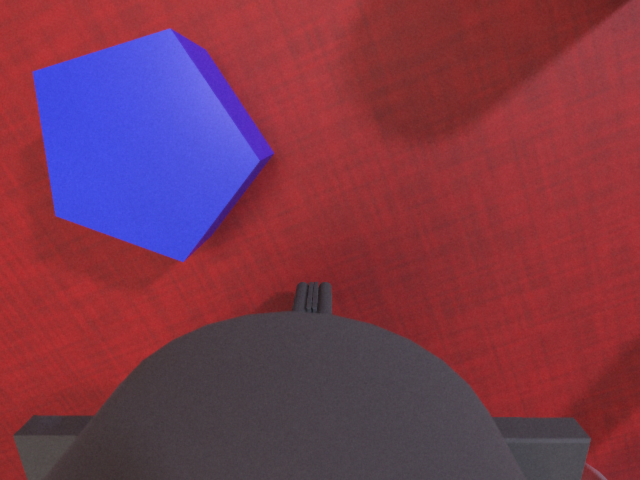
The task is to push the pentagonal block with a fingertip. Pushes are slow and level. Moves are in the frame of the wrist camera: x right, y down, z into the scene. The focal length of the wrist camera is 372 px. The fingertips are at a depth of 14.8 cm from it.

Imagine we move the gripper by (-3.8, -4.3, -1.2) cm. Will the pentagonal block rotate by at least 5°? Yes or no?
No

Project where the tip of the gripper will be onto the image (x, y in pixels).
(208, 185)
